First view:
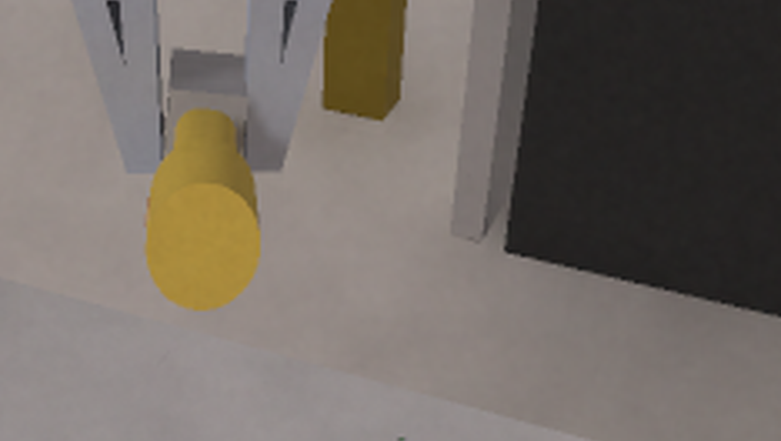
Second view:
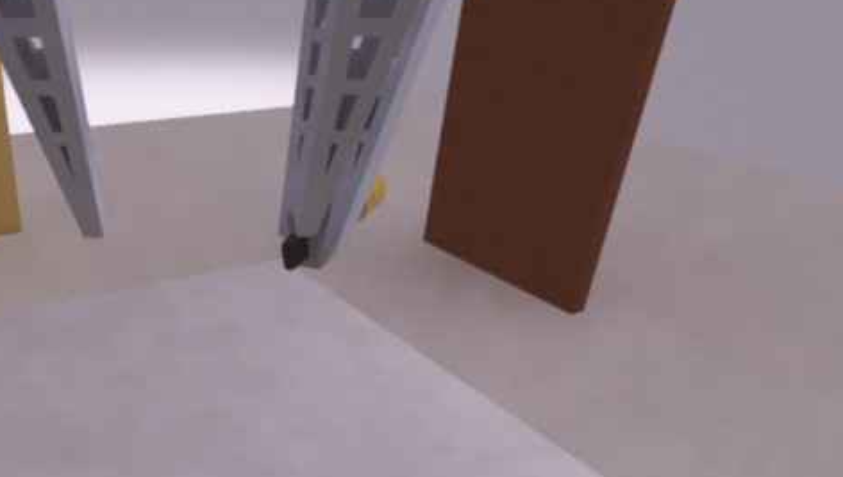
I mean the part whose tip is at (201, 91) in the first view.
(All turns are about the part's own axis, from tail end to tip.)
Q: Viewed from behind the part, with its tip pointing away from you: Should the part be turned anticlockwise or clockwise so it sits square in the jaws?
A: anticlockwise
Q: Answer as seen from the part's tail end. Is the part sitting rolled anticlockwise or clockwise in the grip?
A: clockwise
